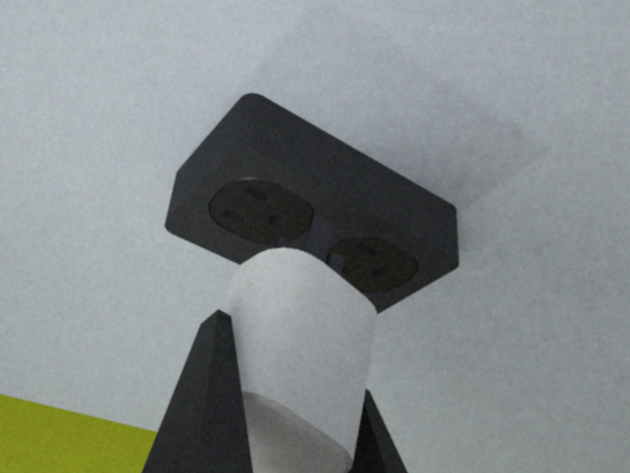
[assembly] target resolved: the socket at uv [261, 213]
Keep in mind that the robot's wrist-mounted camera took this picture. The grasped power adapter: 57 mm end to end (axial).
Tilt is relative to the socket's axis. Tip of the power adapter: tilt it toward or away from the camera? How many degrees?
Toward, 6.6°

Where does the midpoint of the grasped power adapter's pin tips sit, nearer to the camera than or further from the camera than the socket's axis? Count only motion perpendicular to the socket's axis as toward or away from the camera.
nearer

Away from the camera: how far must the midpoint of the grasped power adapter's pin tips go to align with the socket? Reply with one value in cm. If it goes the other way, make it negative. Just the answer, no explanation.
1.92

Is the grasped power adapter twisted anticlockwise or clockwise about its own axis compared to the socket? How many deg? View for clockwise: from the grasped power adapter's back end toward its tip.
clockwise, 6.8°

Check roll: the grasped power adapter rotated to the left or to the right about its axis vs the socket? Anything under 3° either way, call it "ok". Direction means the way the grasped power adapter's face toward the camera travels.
right

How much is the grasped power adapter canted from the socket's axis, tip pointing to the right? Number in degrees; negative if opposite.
7.9

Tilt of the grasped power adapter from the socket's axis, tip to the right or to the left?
right

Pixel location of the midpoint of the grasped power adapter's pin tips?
(319, 244)

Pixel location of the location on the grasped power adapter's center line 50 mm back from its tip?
(274, 414)

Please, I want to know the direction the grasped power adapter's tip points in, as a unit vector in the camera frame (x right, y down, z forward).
[0.24, -0.74, 0.63]

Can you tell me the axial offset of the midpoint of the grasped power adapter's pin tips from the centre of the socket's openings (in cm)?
2.34 cm

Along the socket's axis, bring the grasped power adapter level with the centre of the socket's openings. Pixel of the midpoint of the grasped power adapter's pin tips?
(324, 175)

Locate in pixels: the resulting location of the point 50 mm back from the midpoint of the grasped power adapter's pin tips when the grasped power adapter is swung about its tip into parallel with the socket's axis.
(304, 431)
